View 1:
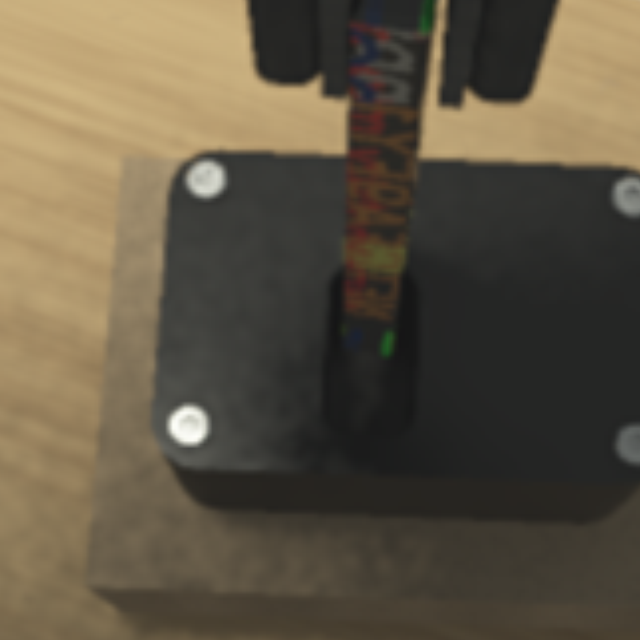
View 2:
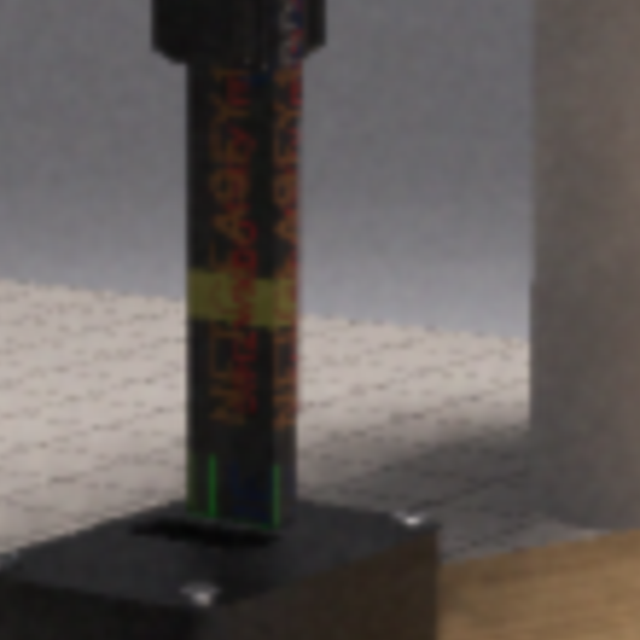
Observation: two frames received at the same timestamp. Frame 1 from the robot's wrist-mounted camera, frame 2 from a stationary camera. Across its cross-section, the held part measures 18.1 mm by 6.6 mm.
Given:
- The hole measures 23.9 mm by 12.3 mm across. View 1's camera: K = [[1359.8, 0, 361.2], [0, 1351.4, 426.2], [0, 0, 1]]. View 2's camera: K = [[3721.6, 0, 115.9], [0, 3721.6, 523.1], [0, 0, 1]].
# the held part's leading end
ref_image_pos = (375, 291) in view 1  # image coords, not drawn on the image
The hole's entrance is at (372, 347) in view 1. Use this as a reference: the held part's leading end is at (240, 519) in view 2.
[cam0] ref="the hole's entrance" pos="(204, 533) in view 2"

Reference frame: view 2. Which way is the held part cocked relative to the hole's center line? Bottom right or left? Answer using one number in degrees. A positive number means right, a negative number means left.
0
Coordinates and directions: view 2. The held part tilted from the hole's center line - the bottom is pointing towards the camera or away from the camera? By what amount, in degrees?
0°
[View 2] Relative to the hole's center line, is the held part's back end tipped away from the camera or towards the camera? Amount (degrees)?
0°
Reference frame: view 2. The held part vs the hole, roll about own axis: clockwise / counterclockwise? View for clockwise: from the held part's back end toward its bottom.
clockwise
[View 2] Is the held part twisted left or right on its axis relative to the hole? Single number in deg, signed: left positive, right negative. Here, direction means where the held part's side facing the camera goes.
+6
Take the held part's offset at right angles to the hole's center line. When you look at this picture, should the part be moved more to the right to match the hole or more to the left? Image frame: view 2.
left
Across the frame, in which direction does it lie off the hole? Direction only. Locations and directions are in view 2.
right
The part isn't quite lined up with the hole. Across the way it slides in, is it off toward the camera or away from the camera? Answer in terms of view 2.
toward
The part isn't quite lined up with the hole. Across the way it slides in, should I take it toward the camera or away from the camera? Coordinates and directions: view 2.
away
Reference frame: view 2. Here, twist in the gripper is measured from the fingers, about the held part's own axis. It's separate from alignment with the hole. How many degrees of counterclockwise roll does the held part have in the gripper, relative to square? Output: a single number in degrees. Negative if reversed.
-4
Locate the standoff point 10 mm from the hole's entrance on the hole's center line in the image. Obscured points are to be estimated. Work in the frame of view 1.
(374, 324)
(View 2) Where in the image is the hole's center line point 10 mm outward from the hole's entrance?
(204, 471)
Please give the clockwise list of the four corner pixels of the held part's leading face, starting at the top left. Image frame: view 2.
(190, 514), (211, 508), (291, 524), (271, 529)
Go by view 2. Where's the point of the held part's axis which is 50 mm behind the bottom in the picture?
(243, 202)
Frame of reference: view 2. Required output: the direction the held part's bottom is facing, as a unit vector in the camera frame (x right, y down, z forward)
[0.00, 0.97, 0.22]
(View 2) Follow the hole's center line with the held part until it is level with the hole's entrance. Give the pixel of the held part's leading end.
(240, 539)
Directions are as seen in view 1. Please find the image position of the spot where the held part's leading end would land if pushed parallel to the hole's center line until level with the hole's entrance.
(375, 299)
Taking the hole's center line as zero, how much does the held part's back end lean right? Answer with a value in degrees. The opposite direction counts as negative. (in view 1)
0
